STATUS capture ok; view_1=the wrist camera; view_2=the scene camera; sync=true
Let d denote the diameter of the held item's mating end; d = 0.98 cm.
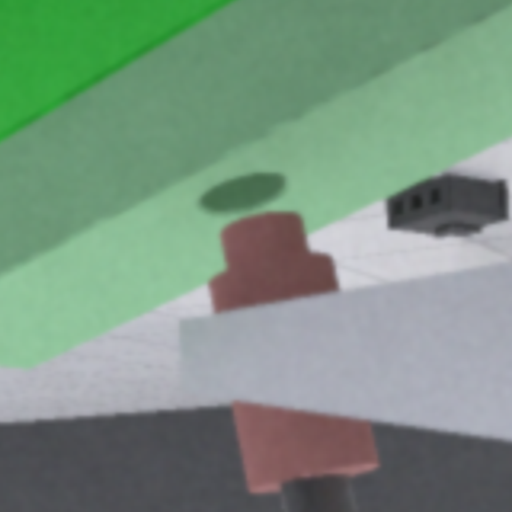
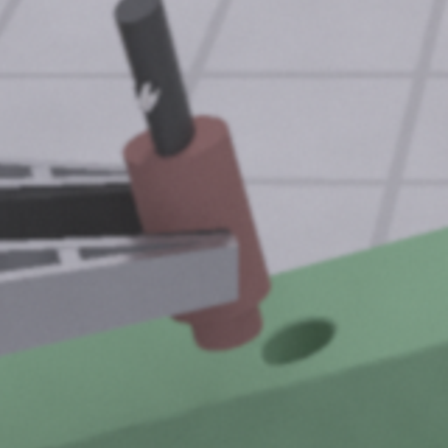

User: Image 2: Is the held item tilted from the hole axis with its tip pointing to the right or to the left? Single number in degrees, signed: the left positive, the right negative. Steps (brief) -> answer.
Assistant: Tip at [229, 334]
30 mm back along its center line: [175, 138]
If it were straight, that would be at [154, 147]
The difference has a component of 22.4 px to the right
At about 7.53 px/mm, that's 22.4 / 7.53 = 3.0 mm
Its tail end leans asin(3.0 / 30) = 6° that way, so its tip points to the left
Answer: 6

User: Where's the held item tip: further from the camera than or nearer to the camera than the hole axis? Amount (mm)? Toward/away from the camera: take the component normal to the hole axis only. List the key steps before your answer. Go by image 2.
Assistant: Image 2: tip at [229, 334], hole at [296, 340]
Image 1: tip at [260, 224], hole at [244, 194]
Let g be the gap along the axis, d the offset away from image 2's camera, and s the offset to the right in image 2
s ≈ -8.3 mm
In image 2 it looks 4.2 mm out along the axis: 0.89 g + 0.46 d + 0.01 s = 4.2
In image 1 it looks 1.0 mm across the axis (right is positive): 0.71 d - 0.7 s = 1.0
Solving: g = 8.3 mm, d = -6.8 mm
Answer: nearer, 6.8 mm

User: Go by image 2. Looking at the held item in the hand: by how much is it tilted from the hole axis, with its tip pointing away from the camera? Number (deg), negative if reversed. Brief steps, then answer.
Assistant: If it were straight, the held item would be seen about 63° from end-on
It's seen about 64° from end-on
Its tail end leans 64 - 63 = 1° further from the camera, so its tip points nearer to the camera
Answer: -1

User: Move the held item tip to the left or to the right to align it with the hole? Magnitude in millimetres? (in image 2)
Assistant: right, 8.3 mm
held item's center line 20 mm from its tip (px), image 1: [296, 392]
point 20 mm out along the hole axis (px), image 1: [284, 344]
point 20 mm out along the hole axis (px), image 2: [249, 220]
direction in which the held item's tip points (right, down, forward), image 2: [0.22, 0.92, 0.32]
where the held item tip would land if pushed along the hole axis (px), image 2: [249, 384]
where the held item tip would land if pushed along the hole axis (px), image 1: [243, 159]
